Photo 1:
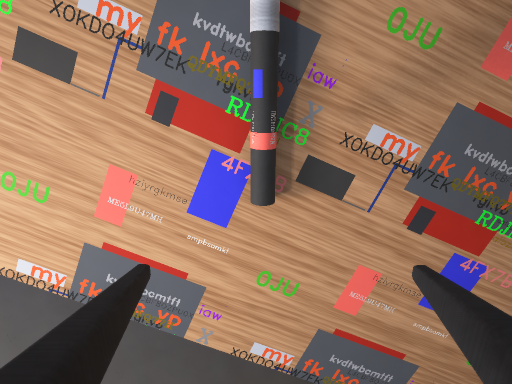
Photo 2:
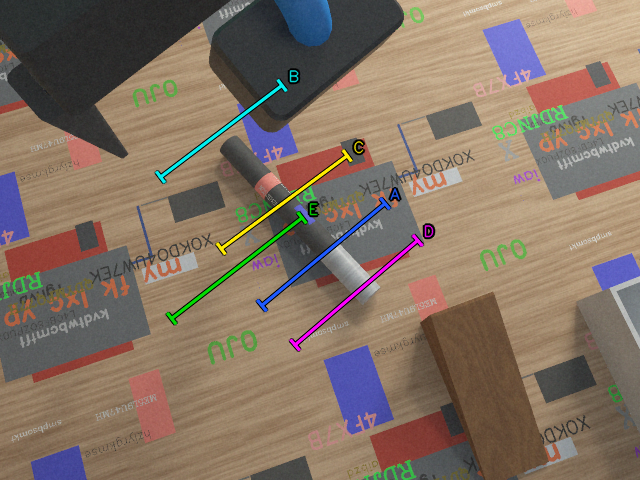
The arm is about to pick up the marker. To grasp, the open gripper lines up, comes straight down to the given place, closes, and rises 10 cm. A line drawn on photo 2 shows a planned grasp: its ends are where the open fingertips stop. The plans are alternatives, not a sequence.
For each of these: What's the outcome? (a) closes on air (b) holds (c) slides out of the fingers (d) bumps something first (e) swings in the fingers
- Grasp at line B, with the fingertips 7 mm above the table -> a
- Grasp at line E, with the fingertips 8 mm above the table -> d
